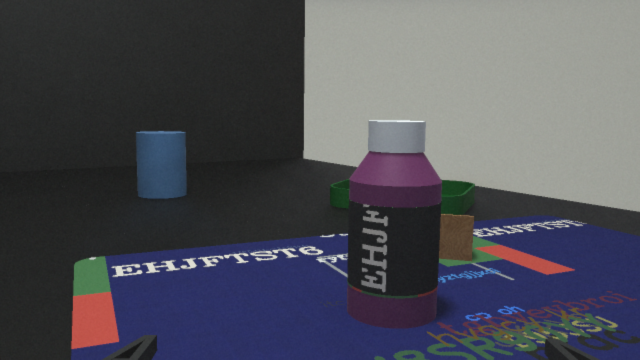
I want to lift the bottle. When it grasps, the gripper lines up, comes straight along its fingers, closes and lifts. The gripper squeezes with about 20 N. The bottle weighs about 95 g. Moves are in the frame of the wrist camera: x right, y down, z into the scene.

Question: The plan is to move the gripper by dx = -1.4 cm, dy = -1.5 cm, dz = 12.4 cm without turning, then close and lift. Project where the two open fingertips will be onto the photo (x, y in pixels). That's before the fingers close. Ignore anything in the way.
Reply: (206, 234) and (411, 236)

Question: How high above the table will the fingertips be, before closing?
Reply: 4.1 cm

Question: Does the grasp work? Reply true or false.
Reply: false

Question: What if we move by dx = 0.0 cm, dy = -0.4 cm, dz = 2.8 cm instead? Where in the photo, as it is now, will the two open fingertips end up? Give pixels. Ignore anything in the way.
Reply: (184, 303) and (507, 306)

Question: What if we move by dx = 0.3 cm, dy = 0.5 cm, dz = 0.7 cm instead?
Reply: (174, 354) and (543, 357)
